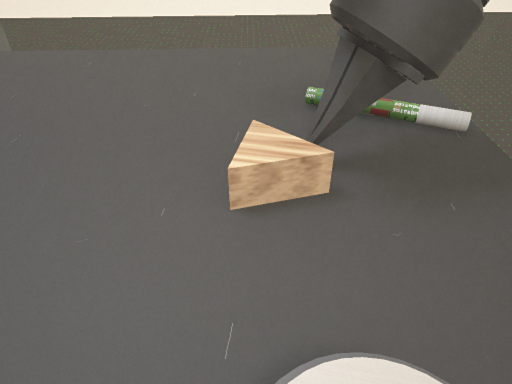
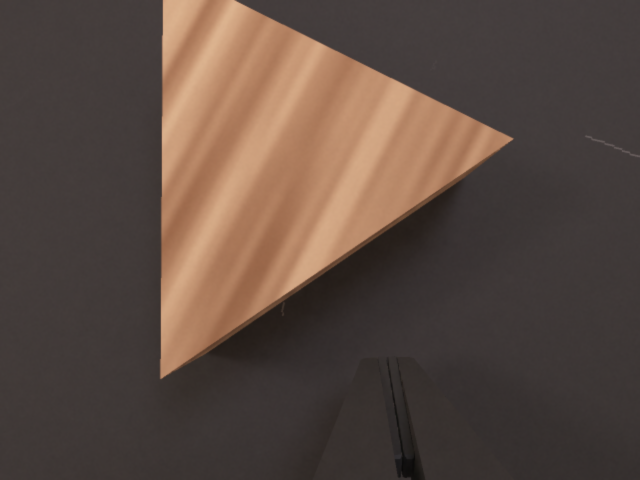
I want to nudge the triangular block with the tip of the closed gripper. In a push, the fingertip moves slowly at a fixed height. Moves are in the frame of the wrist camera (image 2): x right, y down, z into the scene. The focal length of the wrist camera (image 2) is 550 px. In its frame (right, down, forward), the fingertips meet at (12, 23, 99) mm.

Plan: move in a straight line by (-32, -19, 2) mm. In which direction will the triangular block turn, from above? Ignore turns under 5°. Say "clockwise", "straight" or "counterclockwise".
clockwise

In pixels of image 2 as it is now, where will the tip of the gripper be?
(212, 260)

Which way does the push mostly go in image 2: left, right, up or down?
left
